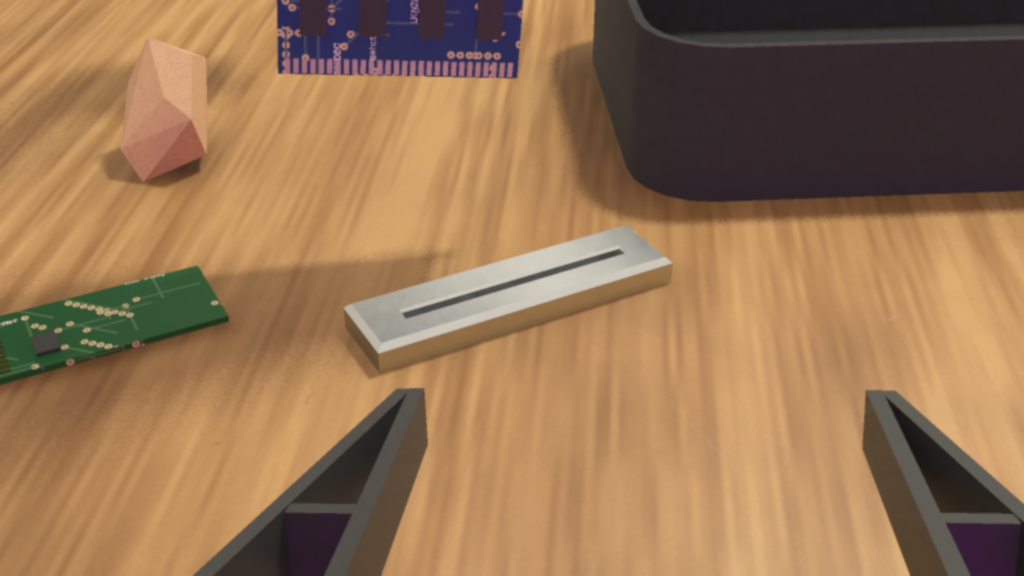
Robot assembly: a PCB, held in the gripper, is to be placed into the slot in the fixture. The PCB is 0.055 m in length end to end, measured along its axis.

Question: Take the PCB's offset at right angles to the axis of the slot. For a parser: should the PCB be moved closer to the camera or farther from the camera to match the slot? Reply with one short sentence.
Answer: It should be moved closer to the camera.
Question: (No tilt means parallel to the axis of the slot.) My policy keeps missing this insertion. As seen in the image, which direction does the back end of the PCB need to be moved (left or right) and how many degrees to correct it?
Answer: Left, 5 degrees
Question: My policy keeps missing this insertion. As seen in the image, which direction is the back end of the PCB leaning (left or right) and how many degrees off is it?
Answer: Right, 5 degrees
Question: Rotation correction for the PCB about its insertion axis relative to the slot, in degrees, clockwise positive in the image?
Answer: -19
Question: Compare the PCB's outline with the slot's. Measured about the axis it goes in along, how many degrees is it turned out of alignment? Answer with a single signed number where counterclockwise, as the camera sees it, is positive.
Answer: -19 degrees
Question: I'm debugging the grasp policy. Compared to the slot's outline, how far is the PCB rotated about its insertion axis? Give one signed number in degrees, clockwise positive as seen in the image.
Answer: 19°
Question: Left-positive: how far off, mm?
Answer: 27.3 mm
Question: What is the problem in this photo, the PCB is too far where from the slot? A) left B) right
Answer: A
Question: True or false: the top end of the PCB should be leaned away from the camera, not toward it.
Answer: False
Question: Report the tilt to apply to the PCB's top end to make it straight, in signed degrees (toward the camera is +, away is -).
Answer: +5°
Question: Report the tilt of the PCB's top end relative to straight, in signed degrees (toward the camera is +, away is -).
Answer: -5°
